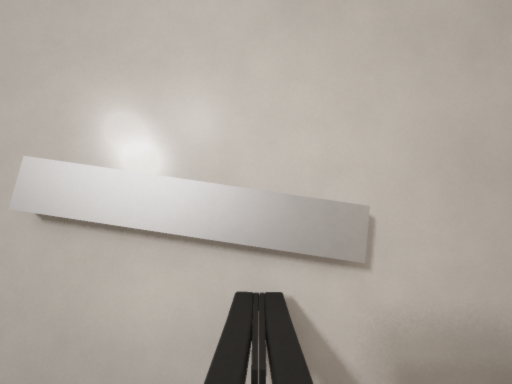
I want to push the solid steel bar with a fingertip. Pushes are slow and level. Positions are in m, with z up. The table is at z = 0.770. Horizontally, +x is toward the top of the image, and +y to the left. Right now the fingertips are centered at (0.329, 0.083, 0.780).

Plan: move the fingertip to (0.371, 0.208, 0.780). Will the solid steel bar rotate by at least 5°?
No.

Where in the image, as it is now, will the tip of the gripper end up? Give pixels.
(2, 208)
